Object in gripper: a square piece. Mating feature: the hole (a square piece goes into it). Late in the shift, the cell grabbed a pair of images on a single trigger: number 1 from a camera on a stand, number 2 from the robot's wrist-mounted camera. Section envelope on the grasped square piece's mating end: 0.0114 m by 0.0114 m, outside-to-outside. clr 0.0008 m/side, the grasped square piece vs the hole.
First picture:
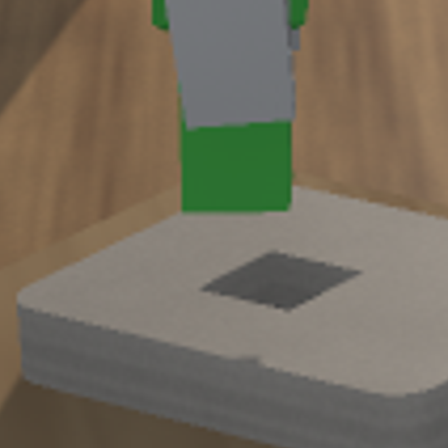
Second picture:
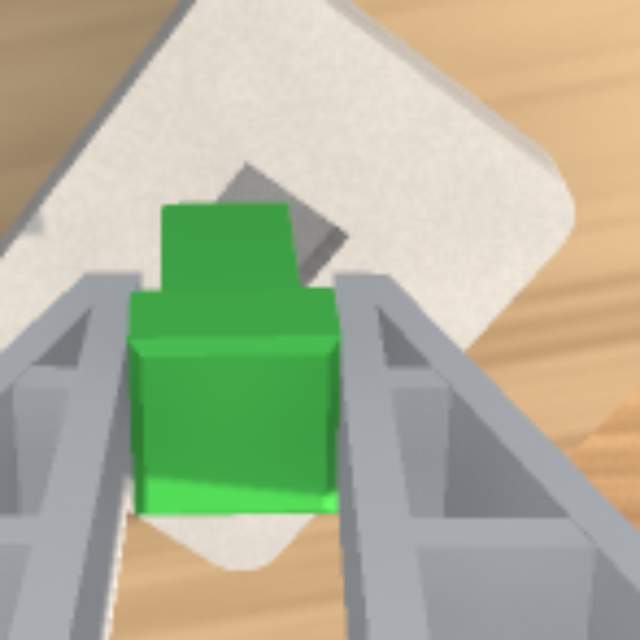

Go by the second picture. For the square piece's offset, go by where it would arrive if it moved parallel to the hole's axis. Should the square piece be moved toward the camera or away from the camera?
away from the camera
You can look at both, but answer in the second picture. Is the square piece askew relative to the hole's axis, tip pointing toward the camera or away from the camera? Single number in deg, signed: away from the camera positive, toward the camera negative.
-2
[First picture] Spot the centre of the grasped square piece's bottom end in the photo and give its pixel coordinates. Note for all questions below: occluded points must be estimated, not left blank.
(238, 195)
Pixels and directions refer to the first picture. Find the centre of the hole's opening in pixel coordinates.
(280, 280)
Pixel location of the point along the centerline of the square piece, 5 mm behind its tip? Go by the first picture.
(236, 151)
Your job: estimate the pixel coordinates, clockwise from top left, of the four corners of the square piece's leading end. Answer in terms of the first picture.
(187, 179), (292, 177), (290, 211), (182, 213)
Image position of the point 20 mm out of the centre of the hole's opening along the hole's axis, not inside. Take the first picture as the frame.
(269, 106)
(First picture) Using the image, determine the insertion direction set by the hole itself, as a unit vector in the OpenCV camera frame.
[0.03, 0.96, 0.29]
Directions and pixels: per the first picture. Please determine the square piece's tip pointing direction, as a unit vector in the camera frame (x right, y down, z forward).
[0.00, 0.96, 0.27]
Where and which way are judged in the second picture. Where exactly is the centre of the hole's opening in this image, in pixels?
(259, 247)
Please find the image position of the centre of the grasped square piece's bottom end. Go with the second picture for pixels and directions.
(225, 259)
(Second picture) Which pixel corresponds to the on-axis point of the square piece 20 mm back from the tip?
(231, 366)
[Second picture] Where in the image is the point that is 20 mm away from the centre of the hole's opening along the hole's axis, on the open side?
(263, 337)
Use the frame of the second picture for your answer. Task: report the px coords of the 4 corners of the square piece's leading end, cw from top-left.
(162, 203), (288, 201), (286, 313), (165, 315)
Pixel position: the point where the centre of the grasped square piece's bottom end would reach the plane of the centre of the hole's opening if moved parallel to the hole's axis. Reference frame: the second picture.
(225, 212)
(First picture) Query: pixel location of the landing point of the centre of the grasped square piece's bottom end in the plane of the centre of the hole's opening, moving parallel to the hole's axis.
(244, 293)
